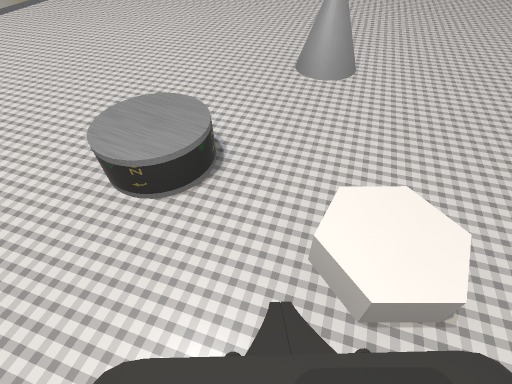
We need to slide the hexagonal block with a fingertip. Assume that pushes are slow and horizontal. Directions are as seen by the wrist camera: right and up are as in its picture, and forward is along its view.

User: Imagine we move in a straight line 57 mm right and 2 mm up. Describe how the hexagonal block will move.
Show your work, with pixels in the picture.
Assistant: The push goes from [280, 309] to [402, 305].
In the picture, it goes mostly right.
The center of mass is at [384, 247].
The push's line passes below the center of mass.
Pushing right, below the center of mass, turns it counterclockwise.
Answer: It slides, and turns counterclockwise by about 25° (seen from above).

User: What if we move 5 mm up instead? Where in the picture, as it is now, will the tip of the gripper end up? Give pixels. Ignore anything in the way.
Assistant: [280, 297]
